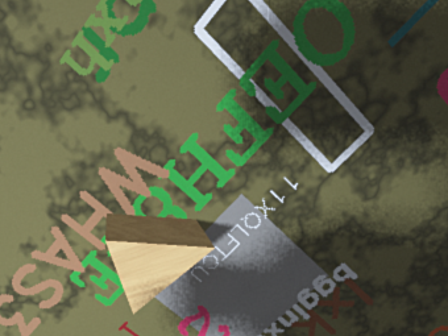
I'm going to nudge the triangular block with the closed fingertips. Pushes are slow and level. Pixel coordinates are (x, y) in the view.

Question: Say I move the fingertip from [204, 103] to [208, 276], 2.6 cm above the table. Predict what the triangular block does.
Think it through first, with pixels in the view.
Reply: In the view, it goes mostly down.
The center of mass is at [146, 251]. Projected to the push's height, it's at [148, 258].
The push's line passes right of the center of mass.
Pushing down, right of the center of mass, turns it clockwise.
Answer: It slides, and turns clockwise by about 50° (seen from above).
